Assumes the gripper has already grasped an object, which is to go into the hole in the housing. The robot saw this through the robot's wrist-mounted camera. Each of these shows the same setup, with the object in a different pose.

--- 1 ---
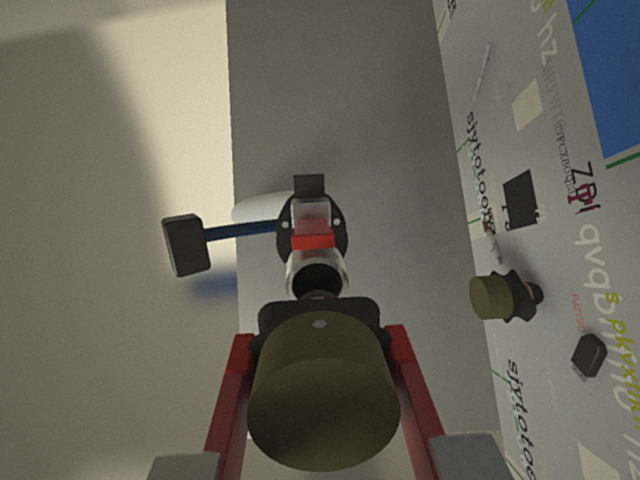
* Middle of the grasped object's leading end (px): [318, 307]
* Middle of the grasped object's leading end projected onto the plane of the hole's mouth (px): [317, 293]
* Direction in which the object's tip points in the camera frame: [-0.04, -0.32, 0.95]

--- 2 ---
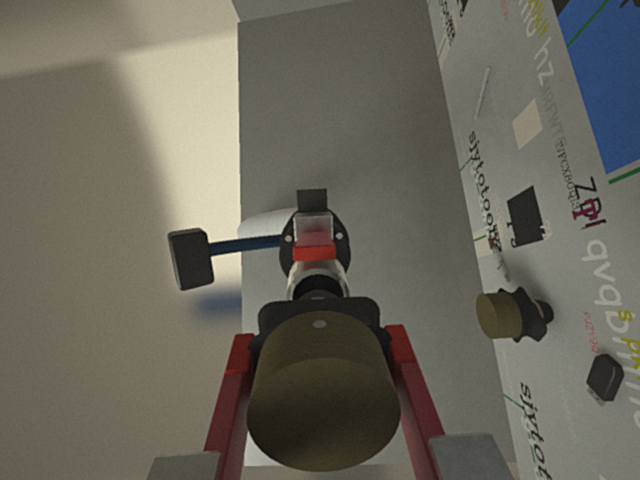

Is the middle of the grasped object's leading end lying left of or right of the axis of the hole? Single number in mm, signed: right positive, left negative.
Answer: 0.0
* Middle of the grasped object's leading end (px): [318, 307]
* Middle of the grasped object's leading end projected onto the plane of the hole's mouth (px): [318, 297]
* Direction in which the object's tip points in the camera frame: [-0.04, -0.32, 0.95]

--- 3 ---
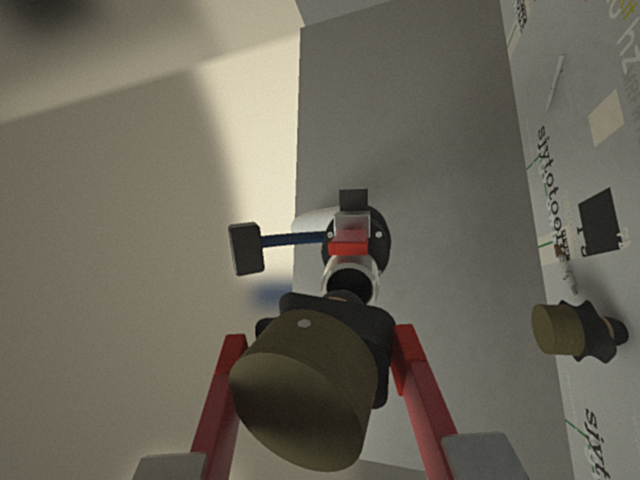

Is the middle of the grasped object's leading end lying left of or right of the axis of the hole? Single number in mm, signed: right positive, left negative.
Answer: -0.8
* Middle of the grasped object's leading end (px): [345, 307]
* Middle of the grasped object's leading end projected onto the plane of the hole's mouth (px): [348, 283]
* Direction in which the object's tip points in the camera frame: [0.36, -0.32, 0.87]

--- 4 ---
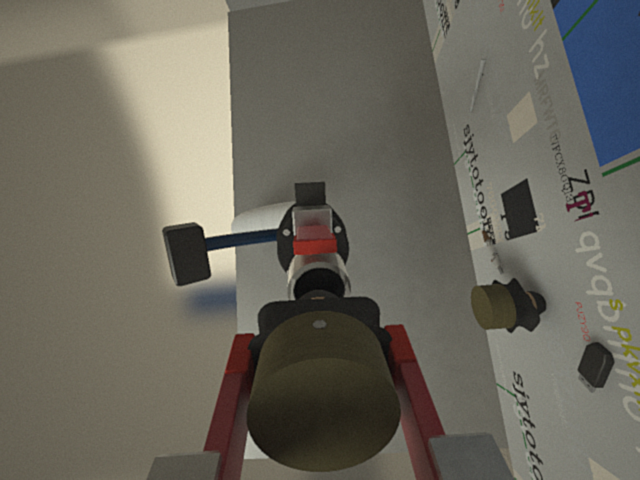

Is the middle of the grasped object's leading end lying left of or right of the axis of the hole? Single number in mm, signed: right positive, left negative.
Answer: -1.3
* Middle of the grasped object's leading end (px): [318, 307]
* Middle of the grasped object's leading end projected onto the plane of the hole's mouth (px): [317, 296]
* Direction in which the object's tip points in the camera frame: [-0.04, -0.32, 0.95]

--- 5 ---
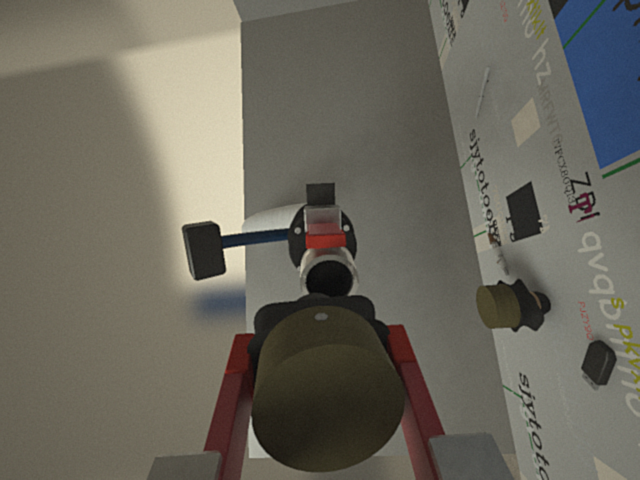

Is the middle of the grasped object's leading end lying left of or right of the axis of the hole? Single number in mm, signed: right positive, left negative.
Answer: -10.3
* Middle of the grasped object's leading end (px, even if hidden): [313, 311]
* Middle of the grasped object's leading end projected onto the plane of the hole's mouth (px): [312, 289]
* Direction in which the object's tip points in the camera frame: [-0.12, -0.24, 0.96]

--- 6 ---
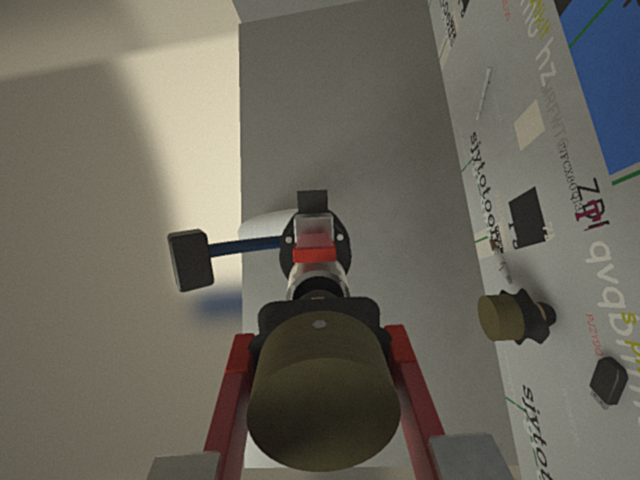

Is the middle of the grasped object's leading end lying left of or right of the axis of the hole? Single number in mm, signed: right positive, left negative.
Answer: -0.1
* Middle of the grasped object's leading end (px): [318, 307]
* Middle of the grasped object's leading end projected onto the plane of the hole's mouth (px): [318, 299]
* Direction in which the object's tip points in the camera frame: [-0.04, -0.32, 0.95]

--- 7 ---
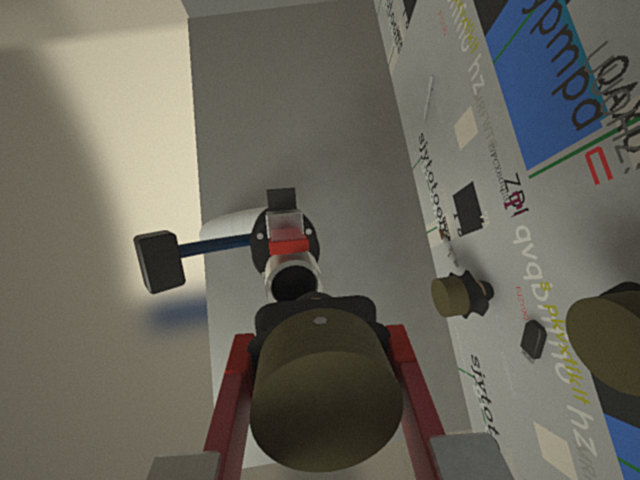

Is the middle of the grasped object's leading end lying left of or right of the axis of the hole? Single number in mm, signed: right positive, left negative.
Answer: 7.9
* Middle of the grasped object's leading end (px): [314, 309]
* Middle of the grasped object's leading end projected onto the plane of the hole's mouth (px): [307, 285]
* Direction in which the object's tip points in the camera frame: [-0.09, -0.28, 0.96]

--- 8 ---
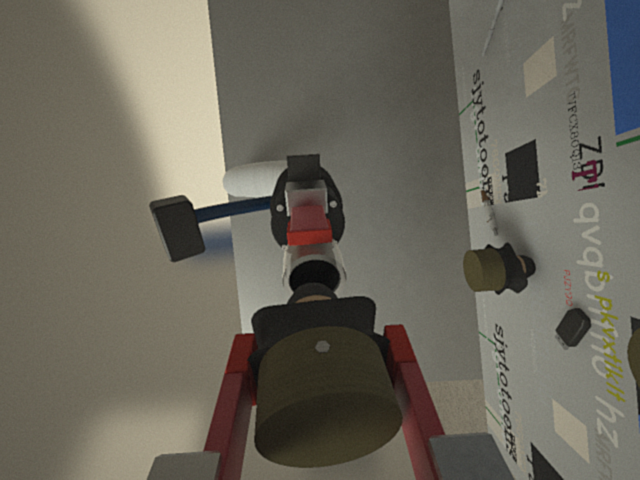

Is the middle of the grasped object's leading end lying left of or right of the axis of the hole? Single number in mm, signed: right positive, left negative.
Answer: -2.3
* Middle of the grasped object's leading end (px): [311, 298]
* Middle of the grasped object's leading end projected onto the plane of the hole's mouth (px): [310, 281]
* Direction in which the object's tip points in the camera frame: [-0.13, -0.51, 0.85]
